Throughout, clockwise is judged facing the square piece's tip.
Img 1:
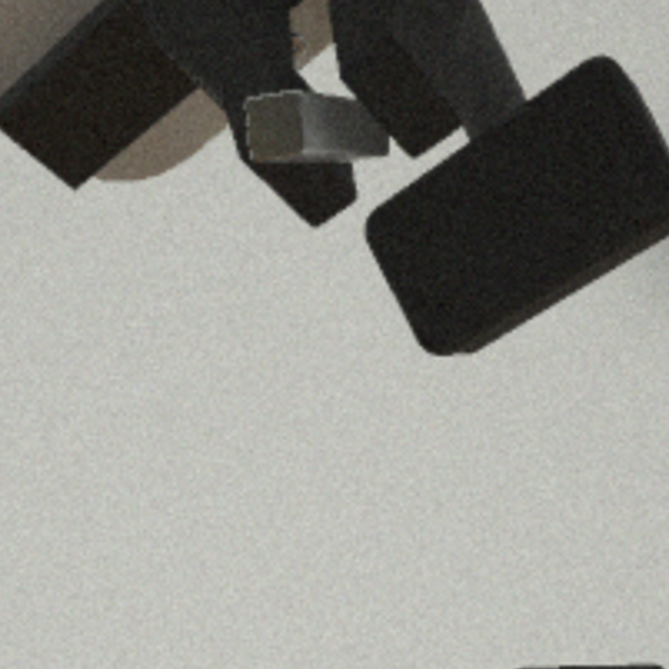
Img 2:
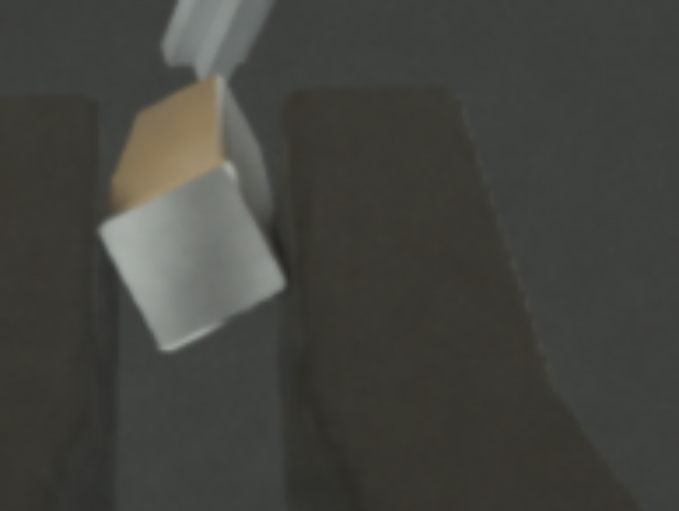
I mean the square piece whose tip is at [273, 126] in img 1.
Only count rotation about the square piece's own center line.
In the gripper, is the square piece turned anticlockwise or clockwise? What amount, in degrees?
clockwise, 26°

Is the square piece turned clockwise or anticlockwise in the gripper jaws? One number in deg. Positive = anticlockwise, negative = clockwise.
-26
